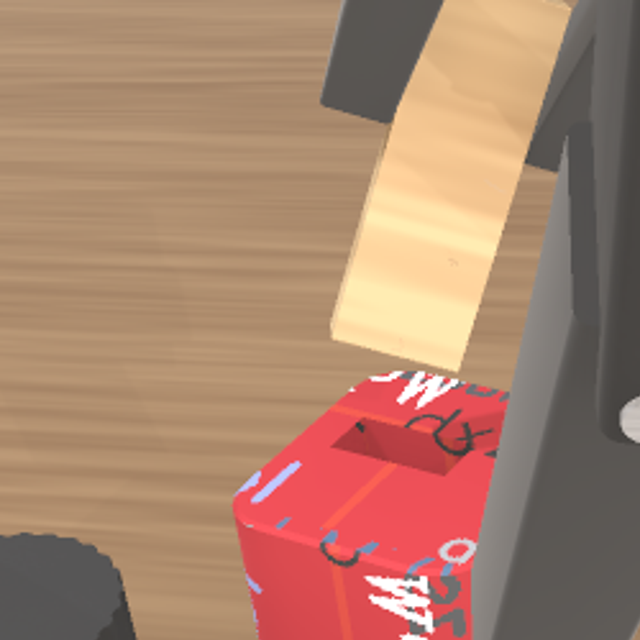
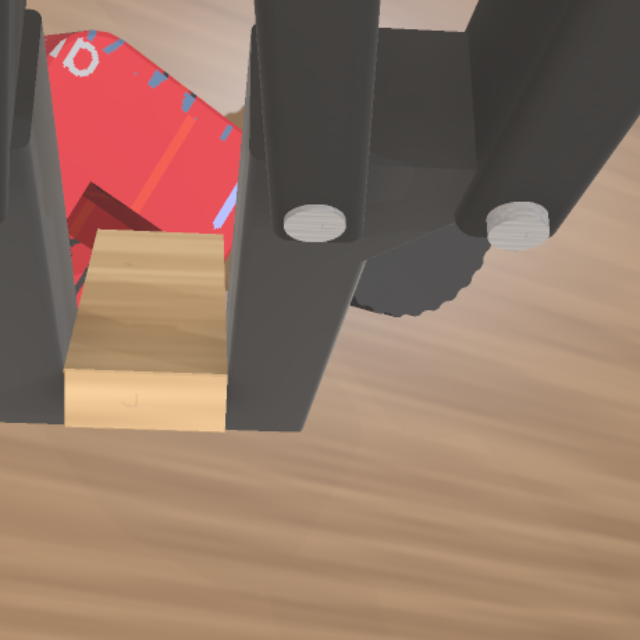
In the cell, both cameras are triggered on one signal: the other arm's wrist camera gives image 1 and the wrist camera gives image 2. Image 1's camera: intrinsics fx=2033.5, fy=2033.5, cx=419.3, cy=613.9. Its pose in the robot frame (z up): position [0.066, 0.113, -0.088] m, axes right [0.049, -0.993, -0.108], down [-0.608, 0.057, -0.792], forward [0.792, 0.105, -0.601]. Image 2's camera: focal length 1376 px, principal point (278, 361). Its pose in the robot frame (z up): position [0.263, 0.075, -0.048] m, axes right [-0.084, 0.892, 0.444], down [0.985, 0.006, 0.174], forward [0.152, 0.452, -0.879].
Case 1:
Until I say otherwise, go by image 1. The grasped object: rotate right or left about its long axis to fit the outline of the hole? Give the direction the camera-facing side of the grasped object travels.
Left
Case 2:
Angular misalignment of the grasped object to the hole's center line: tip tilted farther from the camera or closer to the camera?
Closer
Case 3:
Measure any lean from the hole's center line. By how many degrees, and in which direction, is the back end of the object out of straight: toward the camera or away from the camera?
12.4°, away from the camera
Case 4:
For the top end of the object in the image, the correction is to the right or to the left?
left
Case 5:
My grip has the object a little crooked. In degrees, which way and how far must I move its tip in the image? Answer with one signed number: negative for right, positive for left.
-23.5°
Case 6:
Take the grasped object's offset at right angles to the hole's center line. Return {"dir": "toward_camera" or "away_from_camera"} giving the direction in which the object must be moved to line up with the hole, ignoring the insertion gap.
{"dir": "toward_camera"}
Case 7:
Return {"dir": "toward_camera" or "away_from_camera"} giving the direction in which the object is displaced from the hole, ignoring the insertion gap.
{"dir": "away_from_camera"}
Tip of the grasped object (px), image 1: (393, 349)
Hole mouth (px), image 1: (402, 445)
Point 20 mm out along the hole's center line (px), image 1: (383, 302)
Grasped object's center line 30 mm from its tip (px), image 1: (466, 104)
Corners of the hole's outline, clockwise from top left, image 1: (330, 446), (362, 417), (476, 445), (444, 476)
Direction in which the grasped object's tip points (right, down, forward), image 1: [-0.28, 0.88, 0.38]
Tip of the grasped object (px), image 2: (160, 254)
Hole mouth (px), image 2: (126, 239)
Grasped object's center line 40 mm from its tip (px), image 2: (146, 386)
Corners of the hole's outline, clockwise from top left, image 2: (90, 181), (188, 248), (160, 295), (60, 229)
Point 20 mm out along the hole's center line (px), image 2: (183, 255)
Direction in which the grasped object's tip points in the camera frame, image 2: [-0.05, -0.40, 0.92]
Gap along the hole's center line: 13.3 mm
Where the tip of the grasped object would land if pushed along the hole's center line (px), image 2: (123, 244)
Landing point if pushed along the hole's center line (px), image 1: (405, 442)
